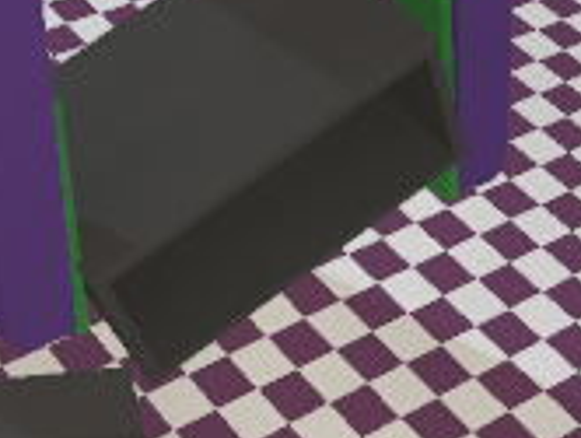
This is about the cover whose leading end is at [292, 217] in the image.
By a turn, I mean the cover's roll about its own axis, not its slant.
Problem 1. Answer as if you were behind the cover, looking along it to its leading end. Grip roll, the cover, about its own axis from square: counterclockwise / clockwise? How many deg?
25° clockwise

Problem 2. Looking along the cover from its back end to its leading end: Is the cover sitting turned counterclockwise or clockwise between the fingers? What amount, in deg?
25° clockwise

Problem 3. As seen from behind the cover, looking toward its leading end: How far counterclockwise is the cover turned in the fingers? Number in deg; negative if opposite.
-25
